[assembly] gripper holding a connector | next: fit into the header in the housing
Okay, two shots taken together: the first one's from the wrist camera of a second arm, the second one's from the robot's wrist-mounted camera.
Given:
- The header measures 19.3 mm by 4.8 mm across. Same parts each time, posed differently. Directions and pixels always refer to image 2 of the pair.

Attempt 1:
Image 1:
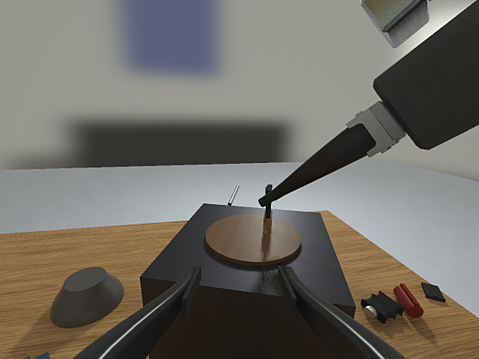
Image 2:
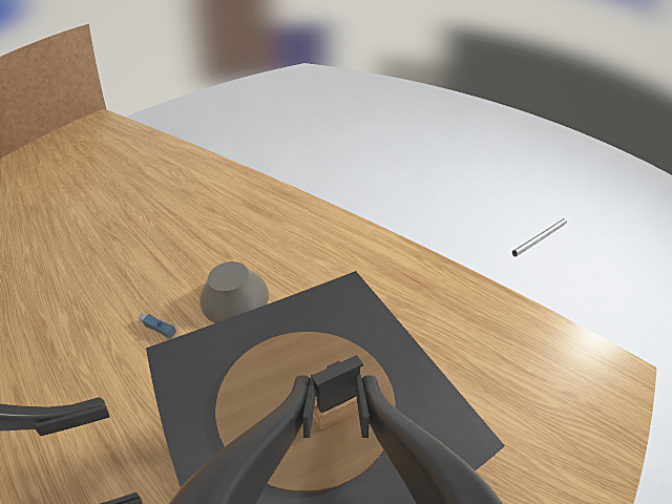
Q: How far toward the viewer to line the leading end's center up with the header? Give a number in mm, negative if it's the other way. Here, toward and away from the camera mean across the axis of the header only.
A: 0.0

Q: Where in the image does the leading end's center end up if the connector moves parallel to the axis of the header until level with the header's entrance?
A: [337, 400]

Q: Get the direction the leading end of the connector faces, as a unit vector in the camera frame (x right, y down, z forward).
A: [0.00, 0.76, 0.64]

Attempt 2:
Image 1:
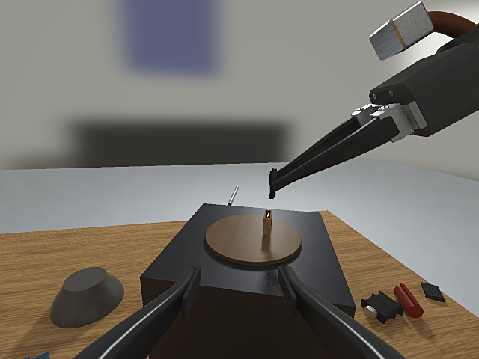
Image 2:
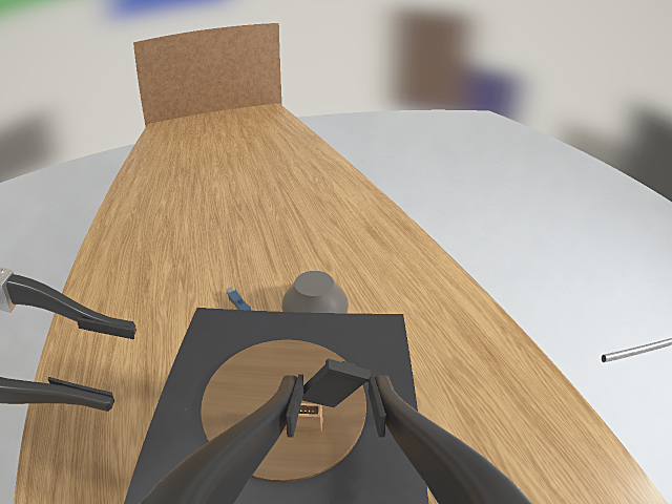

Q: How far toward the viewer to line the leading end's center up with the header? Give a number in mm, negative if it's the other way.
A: -4.7

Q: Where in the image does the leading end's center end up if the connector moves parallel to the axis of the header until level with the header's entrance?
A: [317, 415]

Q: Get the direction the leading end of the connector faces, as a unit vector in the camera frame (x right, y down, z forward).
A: [-0.53, 0.70, 0.47]

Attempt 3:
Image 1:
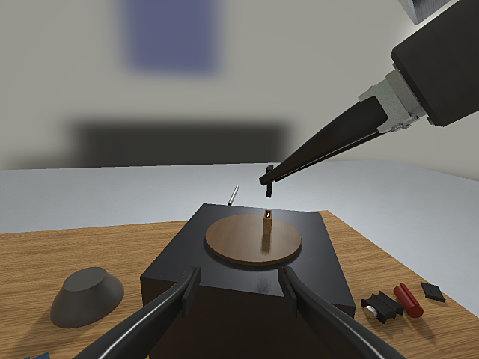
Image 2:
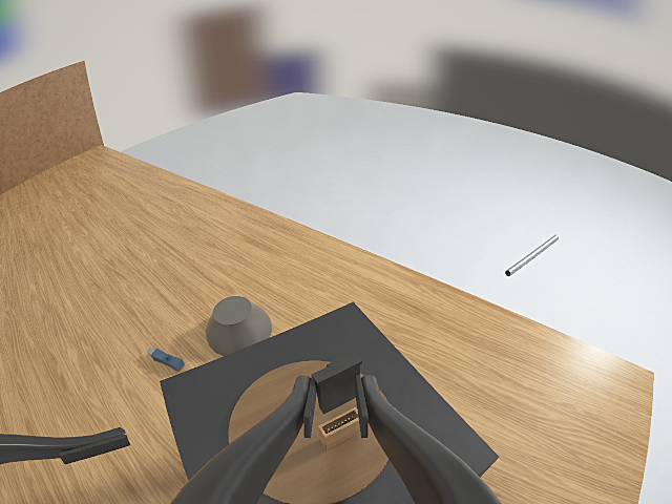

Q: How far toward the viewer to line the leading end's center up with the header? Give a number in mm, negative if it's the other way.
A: 0.0

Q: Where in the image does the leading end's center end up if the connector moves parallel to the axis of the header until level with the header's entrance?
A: [340, 421]

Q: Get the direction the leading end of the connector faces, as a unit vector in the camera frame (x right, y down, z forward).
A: [0.04, 0.81, 0.59]

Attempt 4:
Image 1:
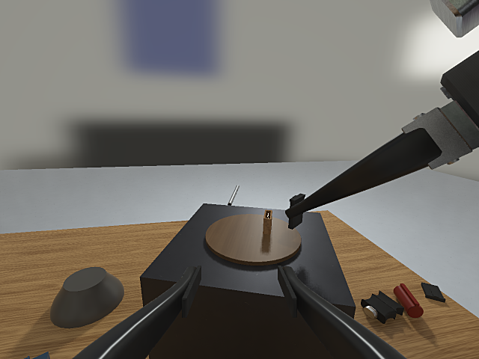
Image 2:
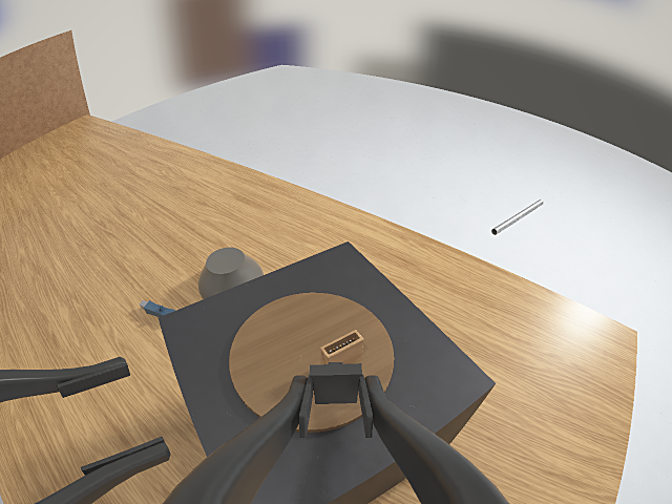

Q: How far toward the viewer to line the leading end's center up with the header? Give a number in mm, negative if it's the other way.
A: -32.4

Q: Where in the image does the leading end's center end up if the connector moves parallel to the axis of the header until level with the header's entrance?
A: [336, 399]

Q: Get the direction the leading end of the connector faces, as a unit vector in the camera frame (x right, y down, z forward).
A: [0.00, 0.76, 0.64]

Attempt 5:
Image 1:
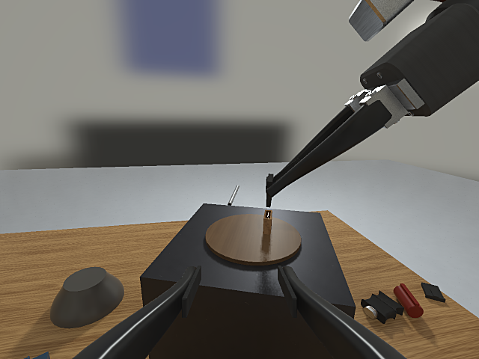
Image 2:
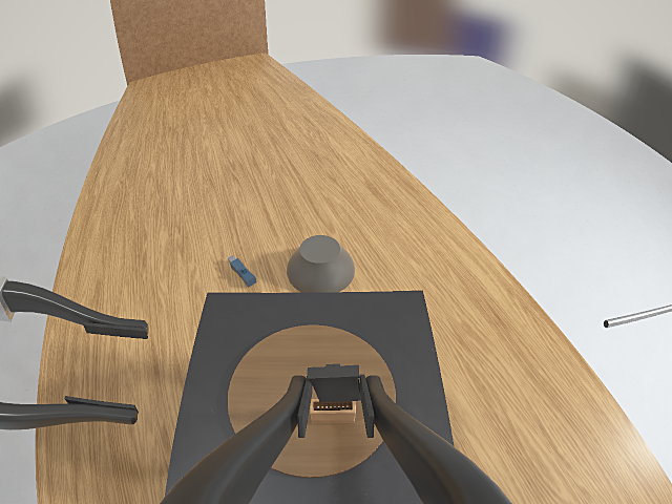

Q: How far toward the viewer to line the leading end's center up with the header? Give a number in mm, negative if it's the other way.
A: +0.1

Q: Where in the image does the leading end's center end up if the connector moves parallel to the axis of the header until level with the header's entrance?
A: [340, 405]

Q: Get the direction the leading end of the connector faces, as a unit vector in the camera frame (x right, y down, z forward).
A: [0.12, 0.71, 0.70]

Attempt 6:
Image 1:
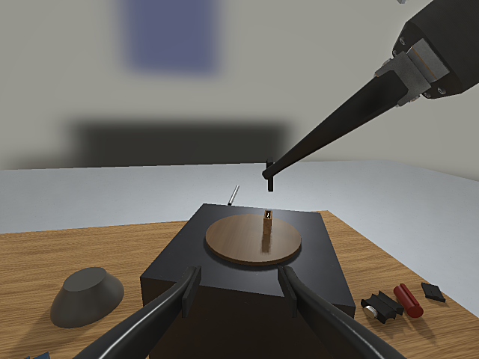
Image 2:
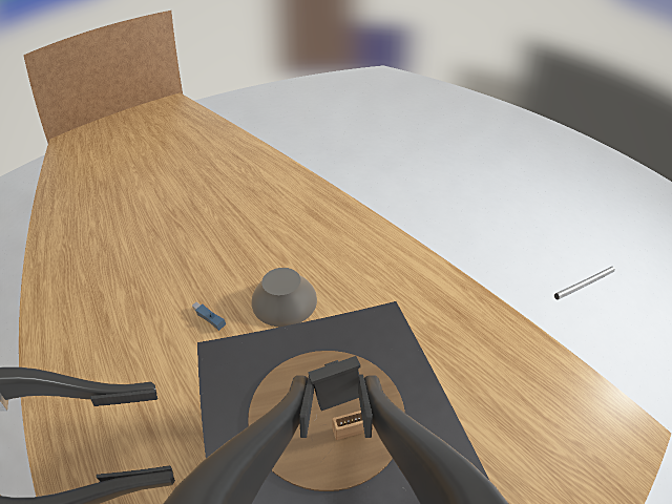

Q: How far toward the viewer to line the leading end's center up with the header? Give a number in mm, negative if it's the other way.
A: -4.1

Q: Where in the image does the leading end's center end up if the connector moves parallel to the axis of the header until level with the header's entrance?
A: [338, 424]

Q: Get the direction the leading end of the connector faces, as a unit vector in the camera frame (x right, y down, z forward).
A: [0.08, 0.78, 0.62]
